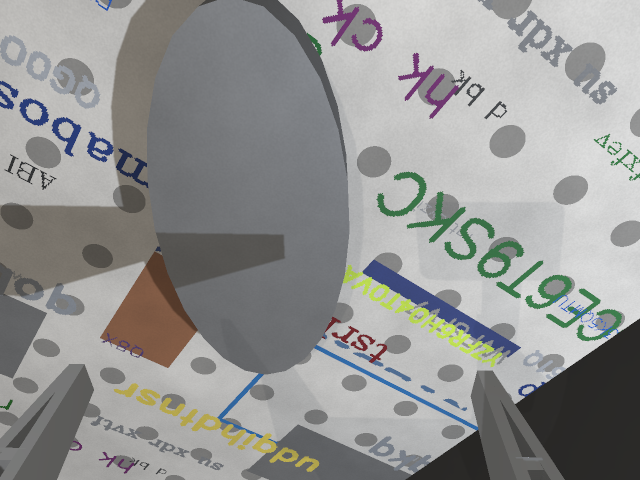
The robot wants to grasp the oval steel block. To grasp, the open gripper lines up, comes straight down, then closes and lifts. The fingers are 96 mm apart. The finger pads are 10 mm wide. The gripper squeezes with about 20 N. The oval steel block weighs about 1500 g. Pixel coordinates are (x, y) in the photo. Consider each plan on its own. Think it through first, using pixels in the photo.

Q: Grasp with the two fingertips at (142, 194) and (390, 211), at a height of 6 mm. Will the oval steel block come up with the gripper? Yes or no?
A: Way in: clear.
The fingers overlap it by 16 mm from their tips.
Width at the pads: 70 mm
Once gripped, the pads press on it head-on.
Weight: about 1500 g
Center of mass: (255, 214), 3 mm horizontally from the middle of where it's gripped
The pads can hold that.
Answer: Yes

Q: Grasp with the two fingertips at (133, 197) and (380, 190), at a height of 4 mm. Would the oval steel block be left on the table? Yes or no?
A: Way in: clear.
The fingers overlap it by 18 mm from their tips.
Width at the pads: 70 mm
Once gripped, the pads press on it head-on.
Weight: about 1500 g
Center of mass: (255, 214), 5 mm horizontally from the middle of where it's gripped
The pads can hold that.
Answer: No

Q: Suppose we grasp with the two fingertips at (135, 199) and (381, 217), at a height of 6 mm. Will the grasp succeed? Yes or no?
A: Way in: clear.
The fingers overlap it by 16 mm from their tips.
Width at the pads: 70 mm
Once gripped, the pads press on it head-on.
Weight: about 1500 g
Center of mass: (255, 214), 1 mm horizontally from the middle of where it's gripped
The pads can hold that.
Answer: Yes
